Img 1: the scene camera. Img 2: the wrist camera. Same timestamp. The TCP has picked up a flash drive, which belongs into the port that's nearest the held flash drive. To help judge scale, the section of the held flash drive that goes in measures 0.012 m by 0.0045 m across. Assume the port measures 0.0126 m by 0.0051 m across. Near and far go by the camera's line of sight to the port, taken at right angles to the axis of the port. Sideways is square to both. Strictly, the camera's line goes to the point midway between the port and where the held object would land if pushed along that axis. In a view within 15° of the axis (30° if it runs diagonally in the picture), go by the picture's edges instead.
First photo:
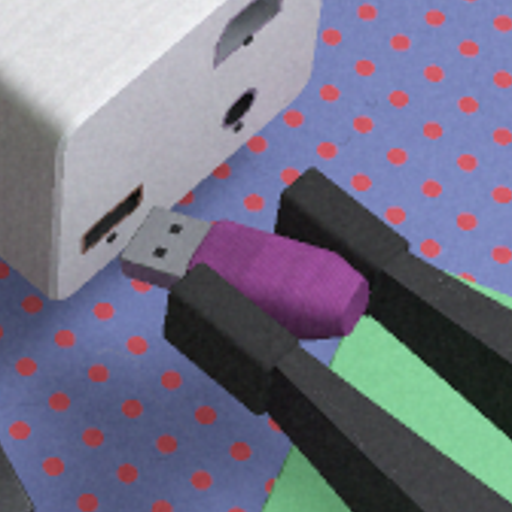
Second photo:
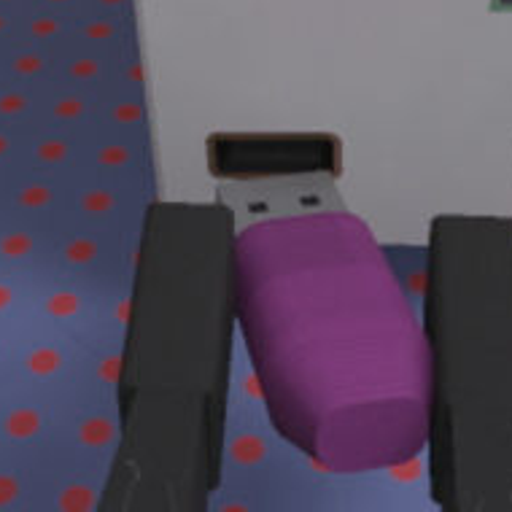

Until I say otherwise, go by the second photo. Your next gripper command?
Tilt the flash drive's rear end 14 degrees left and 16 degrees farther from the camera, pivoting on its tip. Twist it 3 degrees counterclockwise, as seen from its rear end. Then push it straight in.
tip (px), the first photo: [137, 240]
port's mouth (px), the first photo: [112, 219]
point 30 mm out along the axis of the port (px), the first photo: [253, 336]
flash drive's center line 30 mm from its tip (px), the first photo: [309, 293]
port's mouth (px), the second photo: [274, 156]
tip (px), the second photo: [272, 195]
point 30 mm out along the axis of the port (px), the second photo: [256, 393]
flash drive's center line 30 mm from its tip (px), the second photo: [347, 374]
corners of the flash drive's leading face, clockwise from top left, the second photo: [214, 183], [328, 168], [329, 207], [216, 221]
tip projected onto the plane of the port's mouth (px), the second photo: [275, 157]
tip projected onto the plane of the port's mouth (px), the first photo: [112, 219]
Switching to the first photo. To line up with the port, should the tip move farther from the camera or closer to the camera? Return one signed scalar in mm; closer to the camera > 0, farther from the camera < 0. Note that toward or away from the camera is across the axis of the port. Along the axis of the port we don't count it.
0.2
